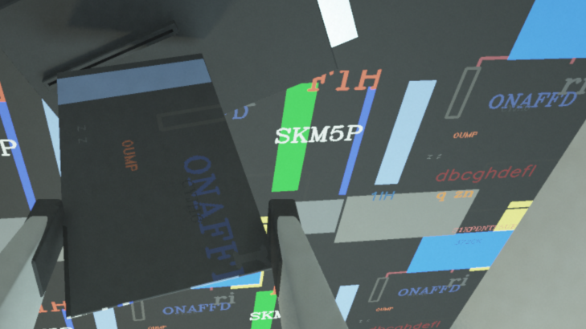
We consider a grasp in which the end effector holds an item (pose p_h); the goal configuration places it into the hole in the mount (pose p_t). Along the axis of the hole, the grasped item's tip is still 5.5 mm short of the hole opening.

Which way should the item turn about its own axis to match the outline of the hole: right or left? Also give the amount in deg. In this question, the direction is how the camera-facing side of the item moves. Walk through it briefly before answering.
Across its leading end, its midline runs from (61, 72) to (198, 54)
Matched to the hole, that would run from (72, 91) to (193, 34)
So it's rolled about 23° right
So: Left, 23°
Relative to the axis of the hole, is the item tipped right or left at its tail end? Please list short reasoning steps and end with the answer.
Leading end at (131, 63)
50 mm back along its center line: (153, 173)
If it were straight, that would be at (123, 152)
The difference has a component of 34.7 px right
At about 3.44 px/mm, that's 34.7 / 3.44 = 10.1 mm
Its tail end leans asin(10.1 / 50) = 12° that way, so its leading end points left
So: Right
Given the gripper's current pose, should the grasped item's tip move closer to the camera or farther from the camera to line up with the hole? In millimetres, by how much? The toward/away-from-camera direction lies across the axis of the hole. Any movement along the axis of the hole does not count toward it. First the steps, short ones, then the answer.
Leading end at (131, 63), hole at (109, 58)
Gap along the axis ≈ 5.5 mm
Pushed straight in, it lands at (132, 56)
Its miss has a component of 5.8 px closer to the camera
Scale that way ≈ 2.26 px/mm
Offset = 5.8 / 2.26 = 2.6 mm
So: Farther, 2.6 mm
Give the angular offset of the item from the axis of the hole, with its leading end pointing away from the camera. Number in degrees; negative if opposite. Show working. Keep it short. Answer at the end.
Leading end at (131, 63)
50 mm back along its center line: (153, 173)
If it were straight, that would be at (123, 152)
The difference has a component of 21.9 px farther from the camera
At about 2.53 px/mm, that's 21.9 / 2.53 = 8.7 mm
Its tail end leans asin(8.7 / 50) = 10° that way, so its leading end points closer to the camera
So: -10
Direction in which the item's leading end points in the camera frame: [-0.25, -0.73, 0.64]
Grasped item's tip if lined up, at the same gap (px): (107, 65)
